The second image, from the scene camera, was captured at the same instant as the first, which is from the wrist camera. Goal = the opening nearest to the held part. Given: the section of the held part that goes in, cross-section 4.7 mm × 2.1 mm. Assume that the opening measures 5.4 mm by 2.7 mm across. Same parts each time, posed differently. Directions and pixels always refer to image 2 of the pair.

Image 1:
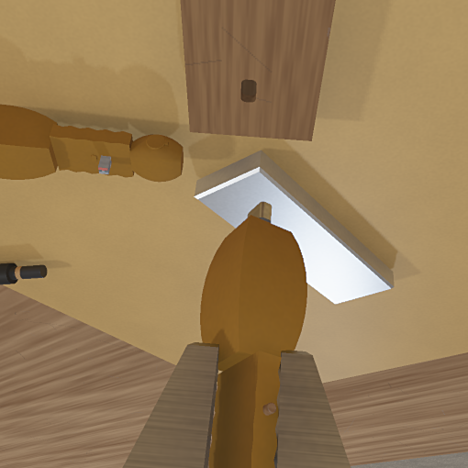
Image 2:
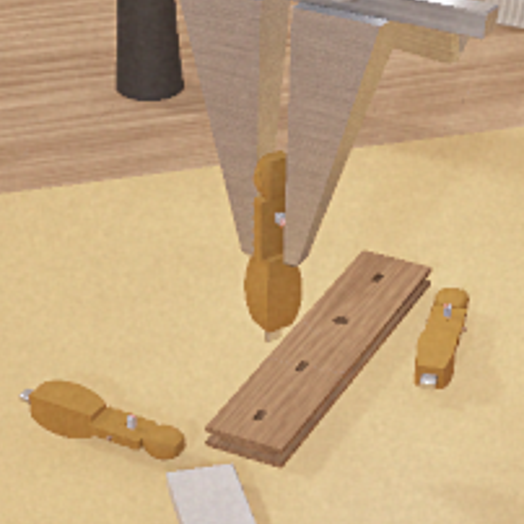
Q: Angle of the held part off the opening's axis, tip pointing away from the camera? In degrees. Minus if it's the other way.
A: 0
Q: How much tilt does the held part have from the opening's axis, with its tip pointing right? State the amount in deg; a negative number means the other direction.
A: 0
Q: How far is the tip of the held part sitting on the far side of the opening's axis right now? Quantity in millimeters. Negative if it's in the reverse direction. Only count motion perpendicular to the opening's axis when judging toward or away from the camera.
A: -2
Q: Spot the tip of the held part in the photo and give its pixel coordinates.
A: [272, 338]
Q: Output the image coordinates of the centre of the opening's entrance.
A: [259, 415]
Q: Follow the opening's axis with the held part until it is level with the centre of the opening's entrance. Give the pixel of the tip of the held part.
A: [271, 418]

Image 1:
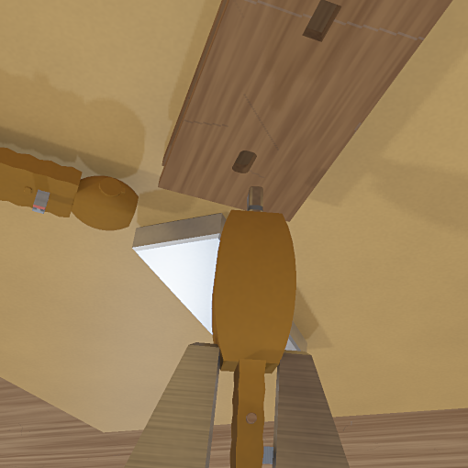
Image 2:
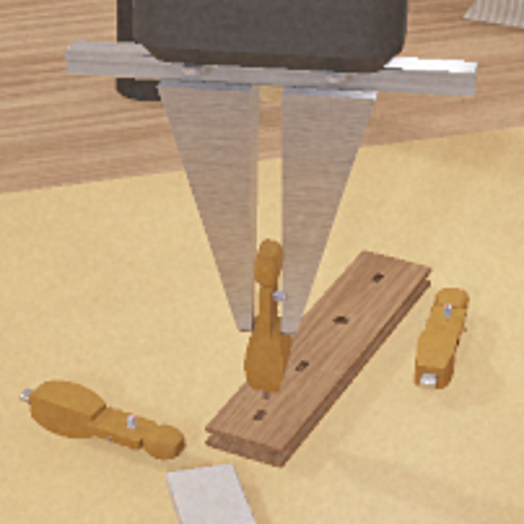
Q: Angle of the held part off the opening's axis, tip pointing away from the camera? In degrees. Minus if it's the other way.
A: 12
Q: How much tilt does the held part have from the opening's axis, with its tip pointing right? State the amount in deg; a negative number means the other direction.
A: 0
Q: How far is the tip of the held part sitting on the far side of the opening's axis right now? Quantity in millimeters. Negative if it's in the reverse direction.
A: 1
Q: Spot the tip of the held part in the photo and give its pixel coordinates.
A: [267, 393]
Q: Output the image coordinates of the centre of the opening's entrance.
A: [259, 415]
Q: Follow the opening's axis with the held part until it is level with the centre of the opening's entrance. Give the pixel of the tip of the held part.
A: [267, 413]

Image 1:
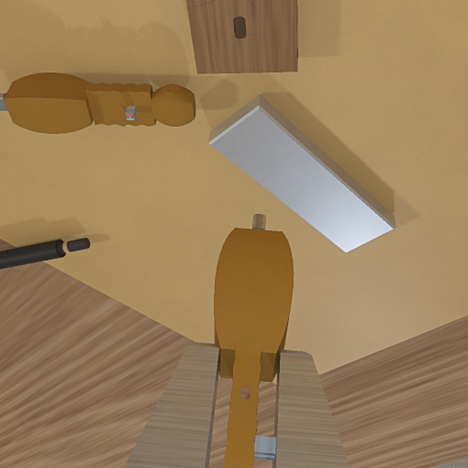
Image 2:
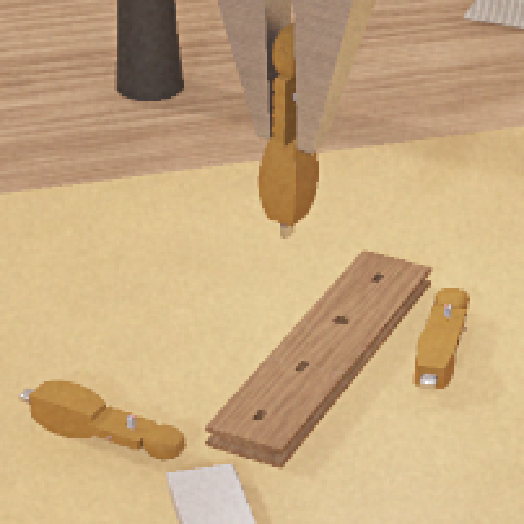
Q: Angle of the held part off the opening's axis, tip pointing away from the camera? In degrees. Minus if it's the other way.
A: -1
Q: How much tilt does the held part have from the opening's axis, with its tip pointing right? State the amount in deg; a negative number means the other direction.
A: -1
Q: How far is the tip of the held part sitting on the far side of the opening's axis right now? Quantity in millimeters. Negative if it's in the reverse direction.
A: -4
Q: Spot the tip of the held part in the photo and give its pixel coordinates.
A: [287, 234]
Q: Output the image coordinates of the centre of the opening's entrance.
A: [259, 415]
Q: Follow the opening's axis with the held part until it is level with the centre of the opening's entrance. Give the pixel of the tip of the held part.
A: [283, 423]

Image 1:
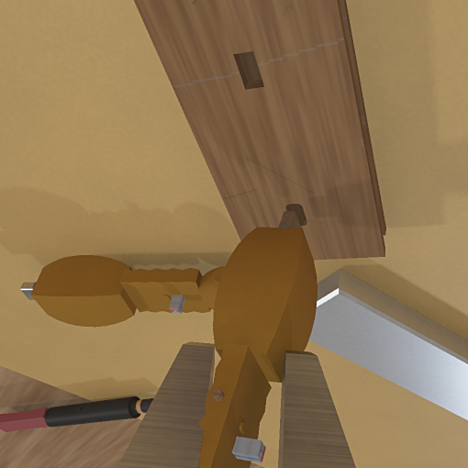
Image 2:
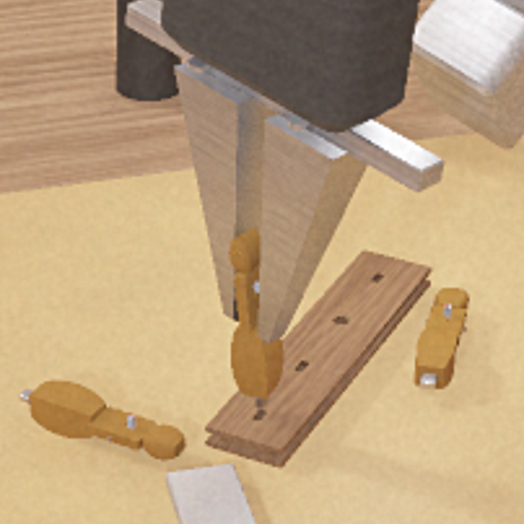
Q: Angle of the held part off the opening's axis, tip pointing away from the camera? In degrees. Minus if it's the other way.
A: -3
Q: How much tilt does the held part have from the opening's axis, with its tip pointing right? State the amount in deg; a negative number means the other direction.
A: 6
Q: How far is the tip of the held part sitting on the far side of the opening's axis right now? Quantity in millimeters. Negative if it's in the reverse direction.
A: 1
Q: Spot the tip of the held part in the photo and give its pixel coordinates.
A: [262, 404]
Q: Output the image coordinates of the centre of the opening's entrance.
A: [259, 415]
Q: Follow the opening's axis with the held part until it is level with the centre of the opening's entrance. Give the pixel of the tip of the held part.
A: [262, 412]

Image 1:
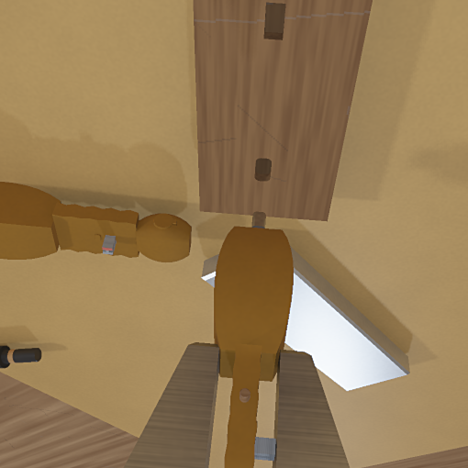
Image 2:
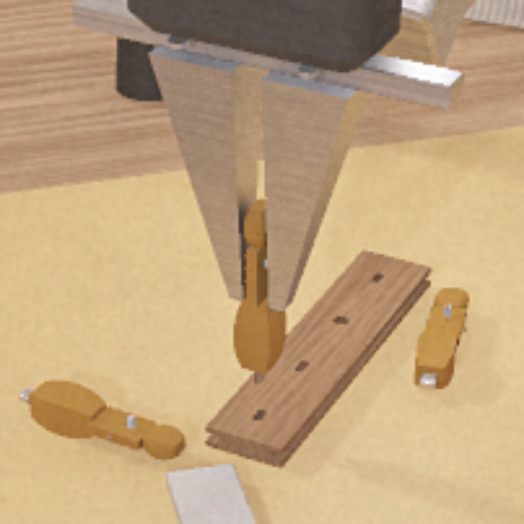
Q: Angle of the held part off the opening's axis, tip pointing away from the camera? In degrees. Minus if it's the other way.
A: 0
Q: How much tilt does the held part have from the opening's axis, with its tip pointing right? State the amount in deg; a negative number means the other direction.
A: 0
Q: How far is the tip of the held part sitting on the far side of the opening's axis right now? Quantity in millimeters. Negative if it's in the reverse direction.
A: 0
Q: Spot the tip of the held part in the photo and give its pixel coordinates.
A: [259, 379]
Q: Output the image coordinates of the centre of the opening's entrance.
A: [259, 415]
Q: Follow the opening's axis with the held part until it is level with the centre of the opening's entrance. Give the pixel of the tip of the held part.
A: [259, 415]
